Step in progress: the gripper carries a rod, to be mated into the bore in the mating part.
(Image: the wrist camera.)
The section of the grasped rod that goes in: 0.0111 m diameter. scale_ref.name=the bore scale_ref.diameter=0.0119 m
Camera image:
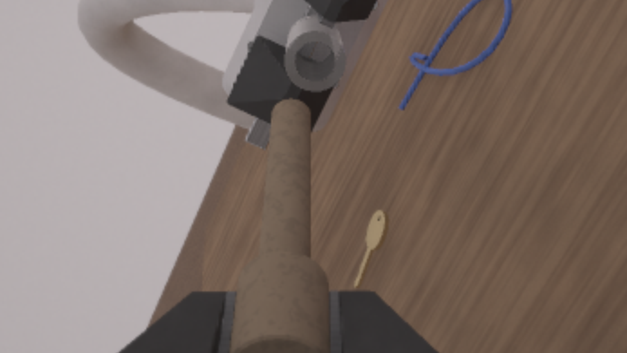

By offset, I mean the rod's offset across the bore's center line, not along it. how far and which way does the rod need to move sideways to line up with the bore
6.8 mm right

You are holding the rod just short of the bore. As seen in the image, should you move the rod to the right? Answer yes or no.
Yes

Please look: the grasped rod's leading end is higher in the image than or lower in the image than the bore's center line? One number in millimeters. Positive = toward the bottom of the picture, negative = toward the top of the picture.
13.9

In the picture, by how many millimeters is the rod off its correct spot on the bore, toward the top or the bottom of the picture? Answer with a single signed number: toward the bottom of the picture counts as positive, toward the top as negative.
+13.9 mm

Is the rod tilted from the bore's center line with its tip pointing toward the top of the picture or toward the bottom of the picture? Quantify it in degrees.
Up, 16 degrees

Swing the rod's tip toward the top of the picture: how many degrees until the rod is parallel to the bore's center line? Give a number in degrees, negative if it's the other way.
-16

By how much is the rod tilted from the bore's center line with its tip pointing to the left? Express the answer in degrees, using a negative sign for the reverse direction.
0

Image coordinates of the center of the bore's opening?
[315, 61]

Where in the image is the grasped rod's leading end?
[291, 113]

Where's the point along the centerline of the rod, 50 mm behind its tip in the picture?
[285, 232]

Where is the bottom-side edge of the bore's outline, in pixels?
[315, 81]

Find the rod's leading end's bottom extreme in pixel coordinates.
[291, 125]

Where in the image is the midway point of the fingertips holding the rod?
[283, 297]

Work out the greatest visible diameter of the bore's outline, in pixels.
41 px

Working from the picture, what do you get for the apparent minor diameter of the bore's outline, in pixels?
40 px

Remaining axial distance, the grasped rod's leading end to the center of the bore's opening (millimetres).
Unclear when looking along the axis: about 2 to 24 mm. A side view would help.

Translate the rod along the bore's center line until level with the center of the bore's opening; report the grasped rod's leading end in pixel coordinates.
[291, 107]

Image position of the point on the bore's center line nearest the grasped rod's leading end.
[315, 65]

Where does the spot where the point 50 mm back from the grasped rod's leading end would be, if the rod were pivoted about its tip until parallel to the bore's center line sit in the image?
[286, 176]
